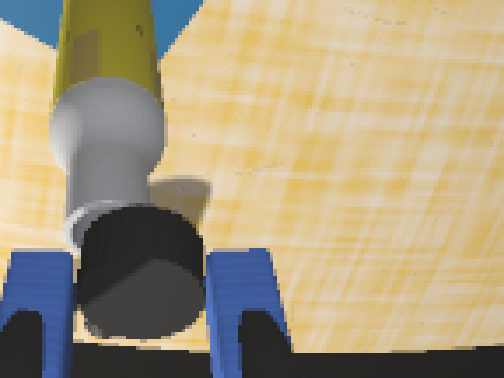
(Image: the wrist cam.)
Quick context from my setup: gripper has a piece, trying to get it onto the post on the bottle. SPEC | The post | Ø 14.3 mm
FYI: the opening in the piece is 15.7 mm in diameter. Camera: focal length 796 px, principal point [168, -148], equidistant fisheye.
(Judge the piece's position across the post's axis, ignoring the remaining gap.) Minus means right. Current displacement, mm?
-5.3 mm
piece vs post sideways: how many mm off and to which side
5.3 mm, right
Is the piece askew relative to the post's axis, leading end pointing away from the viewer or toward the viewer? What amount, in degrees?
2° toward
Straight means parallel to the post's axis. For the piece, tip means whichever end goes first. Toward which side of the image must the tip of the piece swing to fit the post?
Left
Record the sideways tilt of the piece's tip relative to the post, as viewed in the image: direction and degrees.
Right, 4°
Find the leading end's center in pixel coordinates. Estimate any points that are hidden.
[142, 248]
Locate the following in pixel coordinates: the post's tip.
[108, 235]
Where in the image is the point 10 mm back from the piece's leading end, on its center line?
[140, 292]
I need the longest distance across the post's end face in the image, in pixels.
89
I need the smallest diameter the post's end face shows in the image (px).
65
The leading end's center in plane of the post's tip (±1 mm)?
yes
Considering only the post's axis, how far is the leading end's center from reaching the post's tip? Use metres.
0.0009 m
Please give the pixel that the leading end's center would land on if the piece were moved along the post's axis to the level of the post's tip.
[142, 244]
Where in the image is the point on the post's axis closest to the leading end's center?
[108, 238]
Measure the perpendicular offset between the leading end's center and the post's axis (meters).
0.0058
